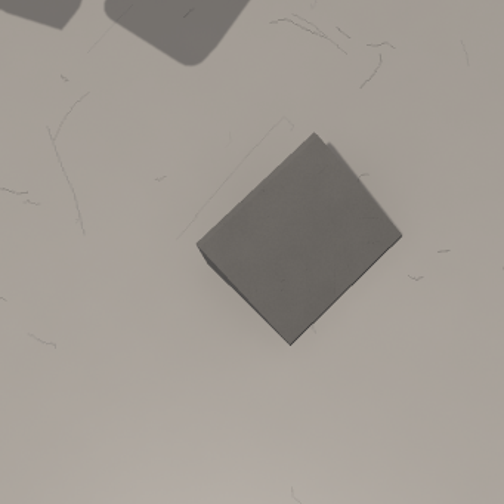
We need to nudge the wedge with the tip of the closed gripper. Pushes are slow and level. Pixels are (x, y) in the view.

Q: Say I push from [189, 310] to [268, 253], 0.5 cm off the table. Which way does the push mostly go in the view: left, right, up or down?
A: right

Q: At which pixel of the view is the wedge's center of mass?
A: [291, 232]

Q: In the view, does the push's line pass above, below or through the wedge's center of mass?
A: Through it

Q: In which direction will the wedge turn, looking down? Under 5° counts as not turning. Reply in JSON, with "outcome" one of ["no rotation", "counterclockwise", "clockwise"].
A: {"outcome": "no rotation"}
